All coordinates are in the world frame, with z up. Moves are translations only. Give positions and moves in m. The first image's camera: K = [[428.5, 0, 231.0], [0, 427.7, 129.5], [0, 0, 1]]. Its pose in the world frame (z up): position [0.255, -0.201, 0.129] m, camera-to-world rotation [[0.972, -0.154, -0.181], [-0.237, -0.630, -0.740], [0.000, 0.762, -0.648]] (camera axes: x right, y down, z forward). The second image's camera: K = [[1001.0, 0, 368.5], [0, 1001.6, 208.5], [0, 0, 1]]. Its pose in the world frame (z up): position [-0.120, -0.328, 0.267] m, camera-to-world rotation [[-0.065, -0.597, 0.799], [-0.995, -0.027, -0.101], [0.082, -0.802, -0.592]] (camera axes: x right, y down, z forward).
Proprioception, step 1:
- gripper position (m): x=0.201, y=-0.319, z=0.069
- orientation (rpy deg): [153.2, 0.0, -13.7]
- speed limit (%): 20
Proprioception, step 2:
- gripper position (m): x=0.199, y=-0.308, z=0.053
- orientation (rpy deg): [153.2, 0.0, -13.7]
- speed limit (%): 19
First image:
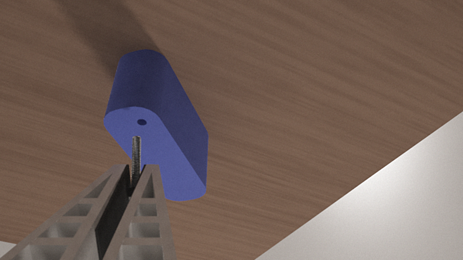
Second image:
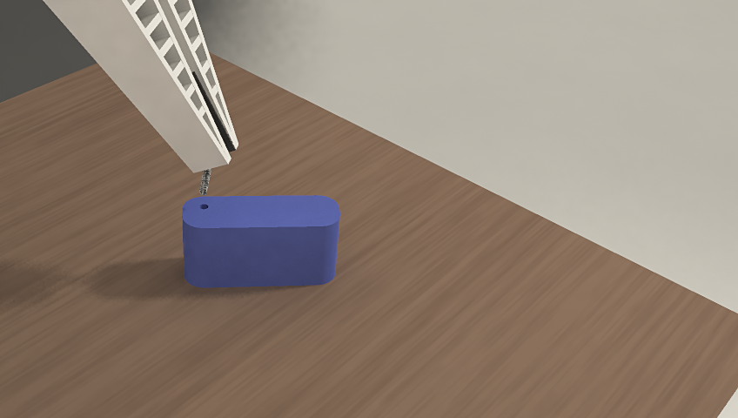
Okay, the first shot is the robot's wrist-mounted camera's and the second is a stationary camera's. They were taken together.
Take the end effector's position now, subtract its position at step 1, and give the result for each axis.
x=-0.002, y=0.011, z=-0.016
